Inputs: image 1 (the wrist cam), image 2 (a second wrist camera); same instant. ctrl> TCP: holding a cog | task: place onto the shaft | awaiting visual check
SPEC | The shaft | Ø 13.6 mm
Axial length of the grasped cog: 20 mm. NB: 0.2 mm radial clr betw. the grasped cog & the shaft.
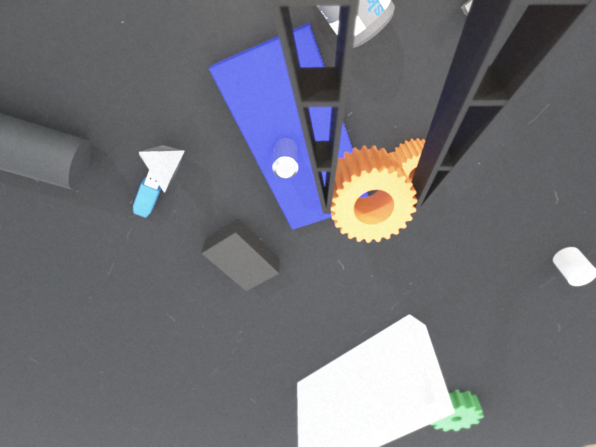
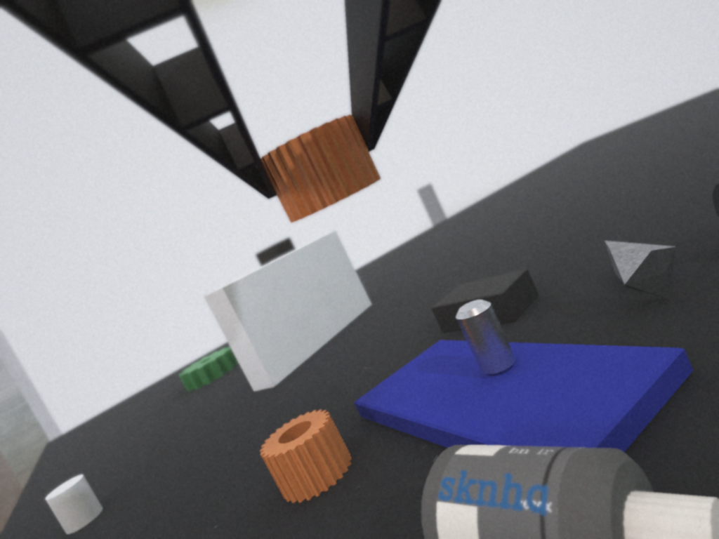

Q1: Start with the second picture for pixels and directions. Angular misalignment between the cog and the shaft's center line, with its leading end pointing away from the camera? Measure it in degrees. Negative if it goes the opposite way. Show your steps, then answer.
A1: Leading end at [335, 200]
10 mm back along its center line: [320, 169]
If it were straight, that would be at [320, 169]
The difference has a component of 0.4 px towards the camera
At about 0.51 px/mm, that's 0.4 / 0.51 = 0.8 mm
Its tail end leans asin(0.8 / 10) = 5° that way, so its leading end points away from the camera
So: 5
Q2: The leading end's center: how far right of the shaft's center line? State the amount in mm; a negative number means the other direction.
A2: -25.1
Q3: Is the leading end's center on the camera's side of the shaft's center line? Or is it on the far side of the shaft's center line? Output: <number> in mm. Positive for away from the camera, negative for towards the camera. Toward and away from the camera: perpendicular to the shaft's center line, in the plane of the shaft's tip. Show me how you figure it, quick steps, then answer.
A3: The second picture: leading end at [335, 200], shaft at [470, 305]
The first picture: leading end at [364, 181], shaft at [285, 170]
Let g be the gap along the axis, d the offset away from the second picture's camera, and s the offset to the right in the second picture
s ≈ -25.1 mm
In the second picture it looks 43.1 mm out along the axis: 0.96 g + 0.27 d + 0.02 s = 43.1
In the first picture it looks 3.6 mm out along the axis: 0.5 g + 0.85 d - 0.15 s = 3.6
Solving: g = 54.5 mm, d = -32.2 mm
So: -32.2
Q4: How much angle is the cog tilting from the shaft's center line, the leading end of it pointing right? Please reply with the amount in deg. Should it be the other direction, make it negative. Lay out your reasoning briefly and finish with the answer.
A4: Leading end at [335, 200]
10 mm back along its center line: [320, 169]
If it were straight, that would be at [320, 169]
The difference has a component of 0.2 px right
At about 3.44 px/mm, that's 0.2 / 3.44 = 0.1 mm
Its tail end leans asin(0.1 / 10) = 1° that way, so its leading end points left
So: -1
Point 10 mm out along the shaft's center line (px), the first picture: [285, 179]
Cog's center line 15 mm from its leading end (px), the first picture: [371, 201]
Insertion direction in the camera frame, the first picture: [-0.02, -0.61, 0.79]
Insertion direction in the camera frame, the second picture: [0.43, 0.89, 0.11]
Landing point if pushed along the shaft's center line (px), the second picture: [414, 363]
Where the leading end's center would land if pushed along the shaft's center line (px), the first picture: [347, 123]
